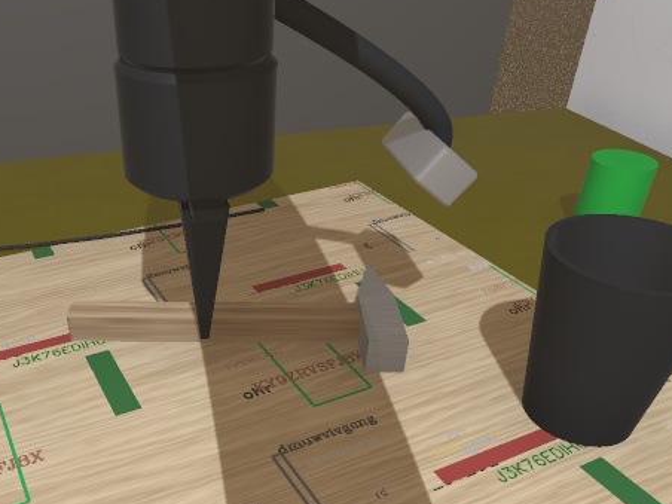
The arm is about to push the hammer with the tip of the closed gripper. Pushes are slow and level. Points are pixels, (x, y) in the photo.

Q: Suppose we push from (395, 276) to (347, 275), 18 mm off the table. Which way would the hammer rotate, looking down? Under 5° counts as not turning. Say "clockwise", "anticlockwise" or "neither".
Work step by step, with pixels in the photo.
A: In the photo, it goes mostly left.
The center of mass is at (357, 322). Projected to the push's height, it's at (358, 314).
The push's line passes above the center of mass.
Pushing left, above the center of mass, turns it counterclockwise.
Answer: anticlockwise
